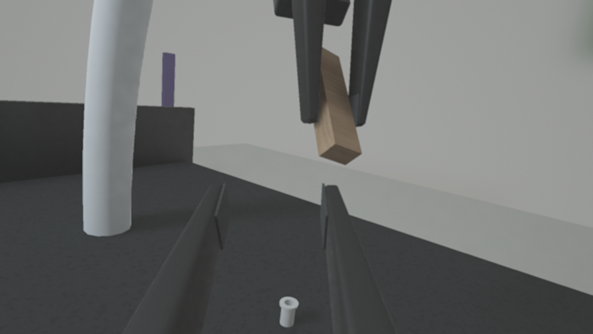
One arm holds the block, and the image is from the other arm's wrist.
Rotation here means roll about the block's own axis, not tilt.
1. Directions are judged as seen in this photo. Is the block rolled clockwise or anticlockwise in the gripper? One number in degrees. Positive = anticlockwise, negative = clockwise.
-22
